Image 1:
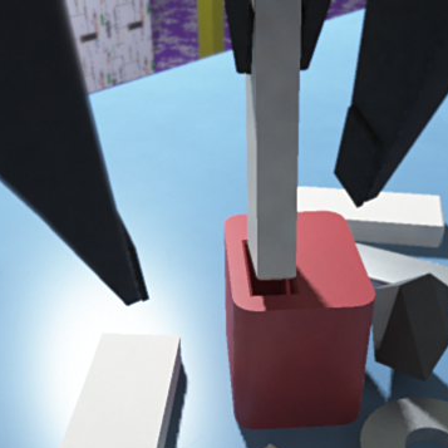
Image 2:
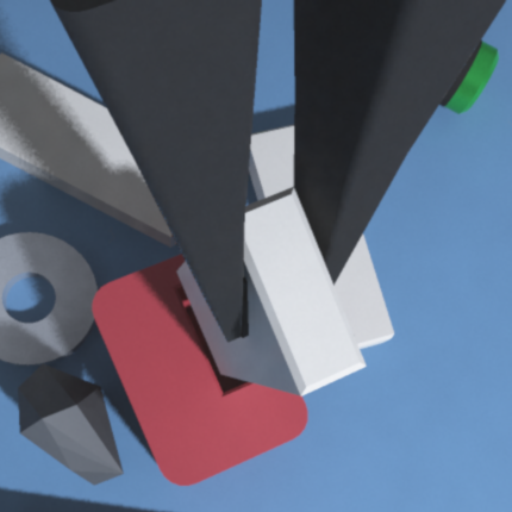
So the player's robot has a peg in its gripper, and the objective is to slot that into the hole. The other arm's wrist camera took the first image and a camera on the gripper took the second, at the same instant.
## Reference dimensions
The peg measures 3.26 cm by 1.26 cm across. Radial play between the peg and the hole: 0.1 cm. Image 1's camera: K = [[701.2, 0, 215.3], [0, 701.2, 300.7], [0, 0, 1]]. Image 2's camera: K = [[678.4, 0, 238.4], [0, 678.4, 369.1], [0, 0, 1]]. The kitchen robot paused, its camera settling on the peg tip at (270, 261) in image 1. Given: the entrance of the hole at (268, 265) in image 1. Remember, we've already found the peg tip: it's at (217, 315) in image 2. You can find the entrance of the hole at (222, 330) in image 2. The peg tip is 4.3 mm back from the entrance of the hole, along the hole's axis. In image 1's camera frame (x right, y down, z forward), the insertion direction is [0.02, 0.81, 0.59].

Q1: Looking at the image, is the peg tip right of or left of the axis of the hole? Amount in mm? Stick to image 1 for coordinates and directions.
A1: Right, 0.5 mm
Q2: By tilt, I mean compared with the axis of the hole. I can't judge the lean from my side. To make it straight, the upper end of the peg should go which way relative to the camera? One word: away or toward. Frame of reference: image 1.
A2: toward
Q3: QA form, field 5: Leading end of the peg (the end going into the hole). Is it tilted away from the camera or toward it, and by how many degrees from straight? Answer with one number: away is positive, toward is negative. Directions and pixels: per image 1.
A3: -10°
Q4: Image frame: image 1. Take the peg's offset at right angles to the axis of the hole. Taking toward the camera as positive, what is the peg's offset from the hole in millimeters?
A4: 4.2 mm
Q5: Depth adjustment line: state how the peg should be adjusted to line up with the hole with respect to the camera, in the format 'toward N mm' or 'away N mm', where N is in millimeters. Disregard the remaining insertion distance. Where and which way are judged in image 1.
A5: away 4.2 mm
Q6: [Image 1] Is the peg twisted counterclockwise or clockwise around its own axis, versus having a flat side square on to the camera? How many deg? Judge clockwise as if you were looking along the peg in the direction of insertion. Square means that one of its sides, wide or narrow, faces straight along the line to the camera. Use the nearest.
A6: Counterclockwise, 7 deg
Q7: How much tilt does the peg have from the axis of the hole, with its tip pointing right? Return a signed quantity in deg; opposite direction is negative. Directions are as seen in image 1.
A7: 1
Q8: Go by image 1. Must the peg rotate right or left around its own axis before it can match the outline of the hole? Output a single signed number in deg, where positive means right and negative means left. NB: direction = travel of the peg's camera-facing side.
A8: -1
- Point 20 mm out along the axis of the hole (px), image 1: (270, 215)
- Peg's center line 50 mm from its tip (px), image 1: (270, 114)
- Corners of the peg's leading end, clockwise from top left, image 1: (251, 246), (279, 245), (291, 278), (260, 280)
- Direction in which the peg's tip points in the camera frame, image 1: [0.03, 0.90, 0.43]
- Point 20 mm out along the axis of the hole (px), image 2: (228, 317)
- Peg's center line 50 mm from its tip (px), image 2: (251, 305)
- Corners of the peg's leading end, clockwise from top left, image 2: (181, 274), (213, 260), (253, 354), (222, 368)
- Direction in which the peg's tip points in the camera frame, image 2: [-0.18, -0.04, 0.98]
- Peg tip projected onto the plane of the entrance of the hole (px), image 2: (216, 318)
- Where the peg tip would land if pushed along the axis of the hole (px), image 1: (270, 272)
